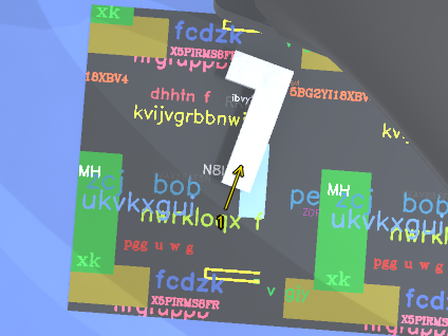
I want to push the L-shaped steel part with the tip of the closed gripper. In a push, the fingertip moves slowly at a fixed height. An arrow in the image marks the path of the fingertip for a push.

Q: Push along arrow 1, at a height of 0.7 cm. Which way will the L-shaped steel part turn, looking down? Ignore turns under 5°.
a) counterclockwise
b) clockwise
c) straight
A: c
